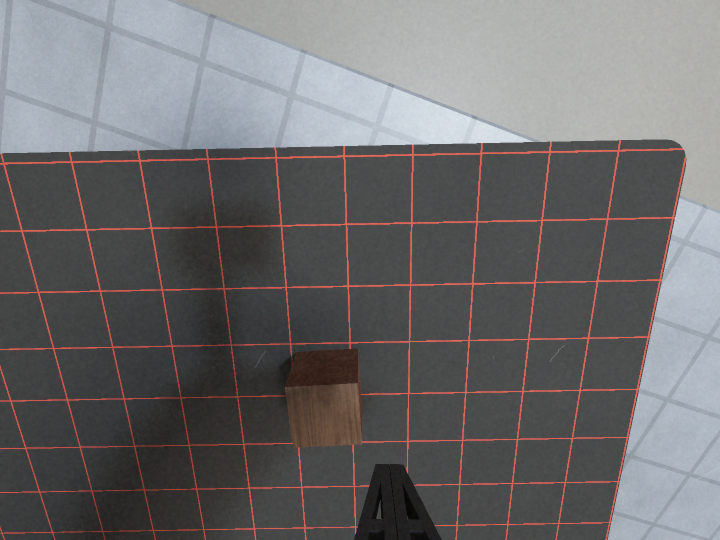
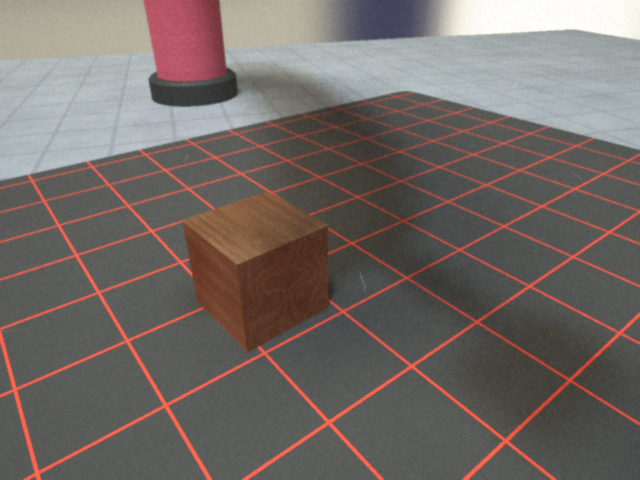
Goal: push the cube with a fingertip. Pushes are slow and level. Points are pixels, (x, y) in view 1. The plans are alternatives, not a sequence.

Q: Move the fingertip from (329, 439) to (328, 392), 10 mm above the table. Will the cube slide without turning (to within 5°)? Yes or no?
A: Yes

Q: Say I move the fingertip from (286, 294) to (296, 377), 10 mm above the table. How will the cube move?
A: It slides, and turns counterclockwise by about 20° (seen from above).

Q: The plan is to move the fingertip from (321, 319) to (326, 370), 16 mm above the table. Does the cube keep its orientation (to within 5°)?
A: Yes

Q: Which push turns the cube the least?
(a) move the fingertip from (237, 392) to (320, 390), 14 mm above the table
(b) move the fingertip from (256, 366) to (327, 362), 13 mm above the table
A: (a)

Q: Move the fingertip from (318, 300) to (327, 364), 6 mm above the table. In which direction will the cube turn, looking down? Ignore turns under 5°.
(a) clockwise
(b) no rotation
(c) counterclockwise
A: b

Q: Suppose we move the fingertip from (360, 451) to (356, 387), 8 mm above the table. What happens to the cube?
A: It slides, and turns counterclockwise by about 20° (seen from above).

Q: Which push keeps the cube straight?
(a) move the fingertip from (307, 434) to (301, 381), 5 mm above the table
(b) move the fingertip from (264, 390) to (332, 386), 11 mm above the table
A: (b)

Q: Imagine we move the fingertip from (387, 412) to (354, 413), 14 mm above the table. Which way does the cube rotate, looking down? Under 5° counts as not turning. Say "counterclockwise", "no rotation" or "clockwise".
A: clockwise

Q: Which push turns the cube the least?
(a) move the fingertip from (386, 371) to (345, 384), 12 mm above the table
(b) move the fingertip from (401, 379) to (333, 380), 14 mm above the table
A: (a)
